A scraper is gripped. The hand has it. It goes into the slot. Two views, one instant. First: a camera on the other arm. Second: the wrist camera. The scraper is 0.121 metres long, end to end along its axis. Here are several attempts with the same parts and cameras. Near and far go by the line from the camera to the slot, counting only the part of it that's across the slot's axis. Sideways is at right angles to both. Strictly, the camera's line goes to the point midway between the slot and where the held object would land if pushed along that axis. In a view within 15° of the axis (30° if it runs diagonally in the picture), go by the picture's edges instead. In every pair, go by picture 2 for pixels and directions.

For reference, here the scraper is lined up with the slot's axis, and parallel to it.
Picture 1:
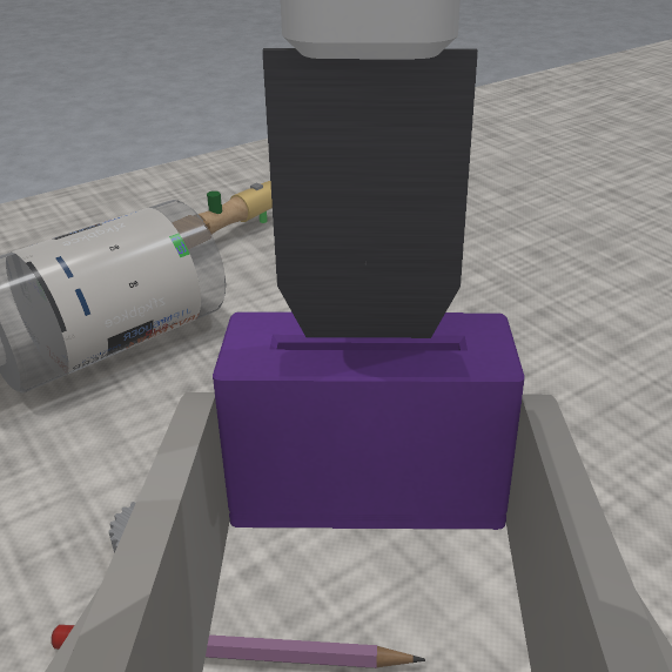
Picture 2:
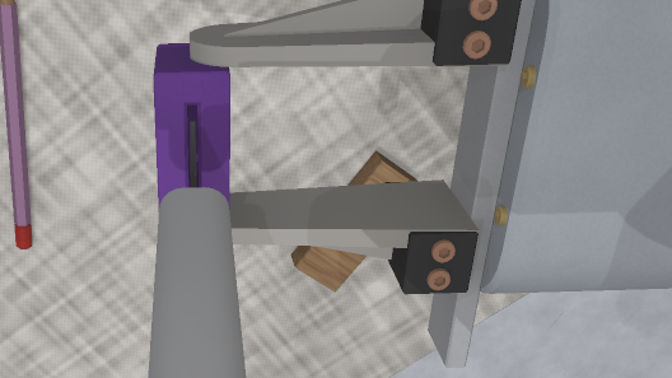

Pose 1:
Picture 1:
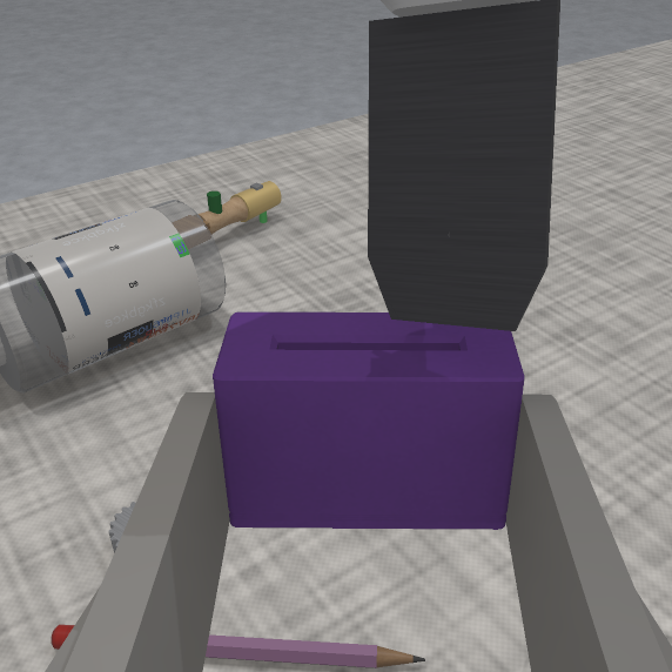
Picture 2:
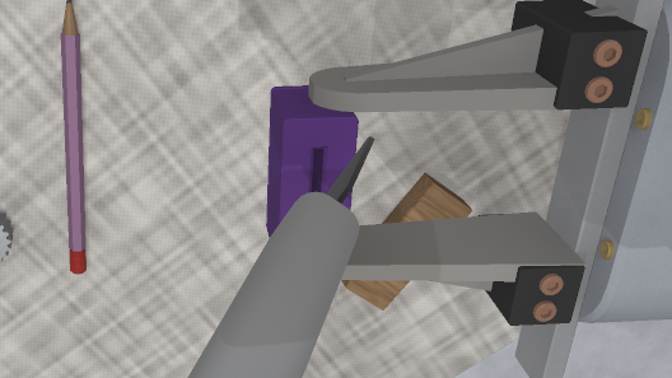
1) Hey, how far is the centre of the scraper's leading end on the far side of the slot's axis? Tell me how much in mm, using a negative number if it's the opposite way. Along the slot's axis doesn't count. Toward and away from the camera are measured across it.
-6.9
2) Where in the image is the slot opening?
(316, 199)
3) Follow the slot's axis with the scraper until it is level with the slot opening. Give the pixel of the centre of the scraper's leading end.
(342, 157)

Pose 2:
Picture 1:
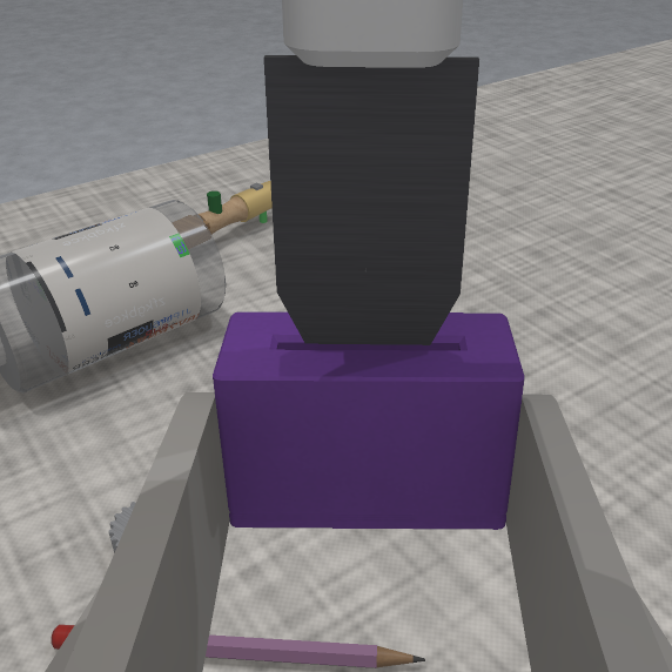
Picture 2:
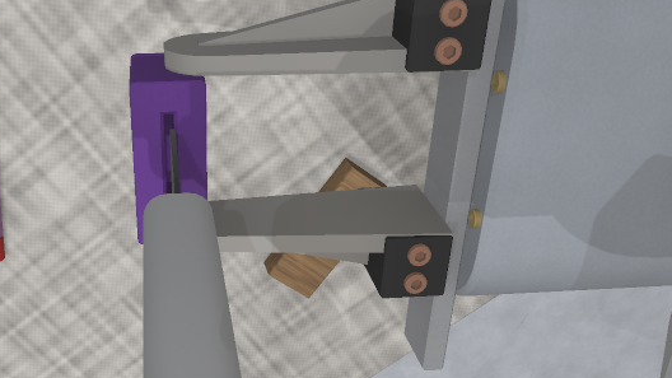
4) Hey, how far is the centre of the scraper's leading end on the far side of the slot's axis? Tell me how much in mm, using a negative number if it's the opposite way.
0.1
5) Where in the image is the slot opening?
(170, 167)
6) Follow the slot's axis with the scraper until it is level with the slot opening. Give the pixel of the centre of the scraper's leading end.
(172, 167)

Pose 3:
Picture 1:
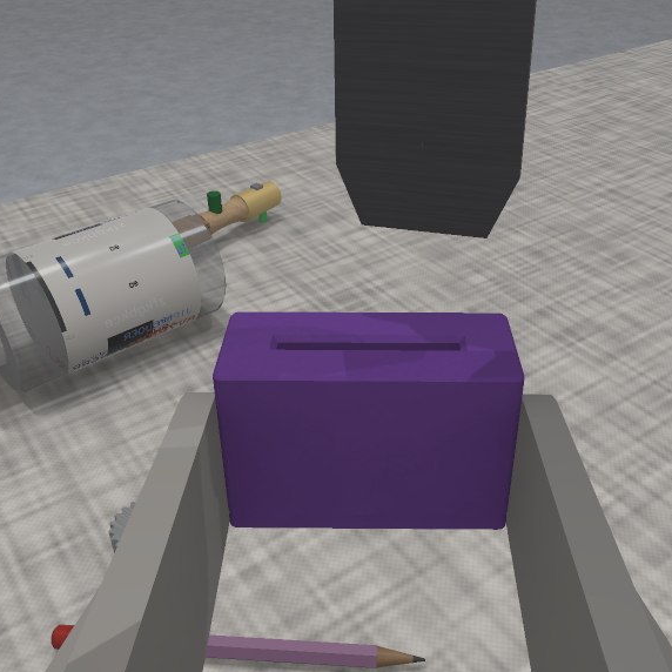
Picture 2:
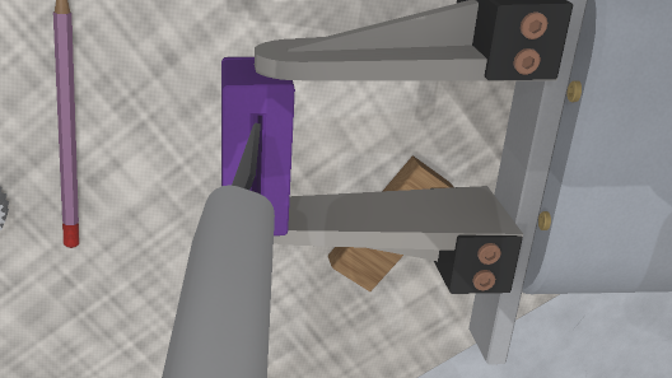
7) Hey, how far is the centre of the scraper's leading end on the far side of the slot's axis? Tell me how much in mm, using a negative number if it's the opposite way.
-7.6
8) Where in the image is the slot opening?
(257, 164)
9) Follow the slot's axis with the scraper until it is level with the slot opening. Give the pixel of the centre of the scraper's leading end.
(240, 137)
